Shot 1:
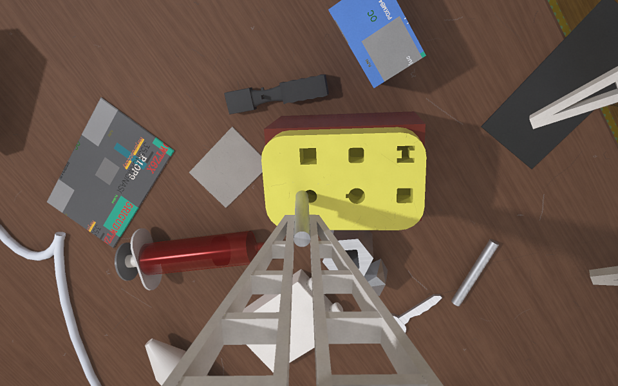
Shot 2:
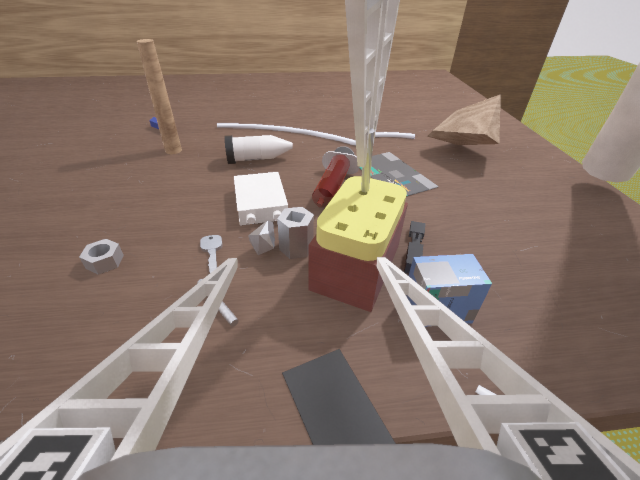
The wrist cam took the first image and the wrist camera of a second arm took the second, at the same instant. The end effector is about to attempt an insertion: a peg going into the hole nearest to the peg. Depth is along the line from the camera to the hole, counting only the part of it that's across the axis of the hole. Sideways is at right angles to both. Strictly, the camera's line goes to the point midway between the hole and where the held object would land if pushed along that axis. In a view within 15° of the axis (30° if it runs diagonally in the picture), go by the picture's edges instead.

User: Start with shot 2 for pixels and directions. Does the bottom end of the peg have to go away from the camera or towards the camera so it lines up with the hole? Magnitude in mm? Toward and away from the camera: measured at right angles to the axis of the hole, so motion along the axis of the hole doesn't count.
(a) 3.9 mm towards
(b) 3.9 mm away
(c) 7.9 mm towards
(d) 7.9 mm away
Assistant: a
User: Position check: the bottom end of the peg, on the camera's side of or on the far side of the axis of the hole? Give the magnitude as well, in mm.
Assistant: 3.9 mm to the far side
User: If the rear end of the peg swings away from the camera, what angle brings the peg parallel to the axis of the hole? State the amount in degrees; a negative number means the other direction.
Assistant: 8
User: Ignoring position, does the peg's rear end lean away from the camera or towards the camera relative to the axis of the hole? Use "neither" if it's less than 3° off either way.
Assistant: Towards
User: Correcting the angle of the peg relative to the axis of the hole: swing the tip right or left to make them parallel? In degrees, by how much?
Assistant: 2° left
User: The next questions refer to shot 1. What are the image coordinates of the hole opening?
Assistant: (310, 196)
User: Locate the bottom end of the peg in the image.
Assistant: (301, 196)
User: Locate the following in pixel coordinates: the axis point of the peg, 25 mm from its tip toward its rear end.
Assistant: (302, 214)
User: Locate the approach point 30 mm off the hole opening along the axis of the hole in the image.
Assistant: (301, 219)
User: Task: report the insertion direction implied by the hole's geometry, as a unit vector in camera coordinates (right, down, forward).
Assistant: [0.13, -0.32, 0.94]
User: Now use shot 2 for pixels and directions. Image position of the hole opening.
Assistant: (363, 192)
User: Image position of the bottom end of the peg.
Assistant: (364, 189)
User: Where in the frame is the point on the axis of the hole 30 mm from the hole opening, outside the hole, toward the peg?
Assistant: (367, 157)
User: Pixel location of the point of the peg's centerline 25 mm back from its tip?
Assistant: (367, 162)
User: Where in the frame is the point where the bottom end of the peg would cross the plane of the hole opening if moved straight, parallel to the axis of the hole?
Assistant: (364, 190)
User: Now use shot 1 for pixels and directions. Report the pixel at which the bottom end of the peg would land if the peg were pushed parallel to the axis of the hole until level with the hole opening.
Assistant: (302, 196)
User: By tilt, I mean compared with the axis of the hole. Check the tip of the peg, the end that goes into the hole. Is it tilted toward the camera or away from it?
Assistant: Away from it
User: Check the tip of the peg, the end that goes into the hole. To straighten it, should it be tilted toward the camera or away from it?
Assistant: Toward the camera
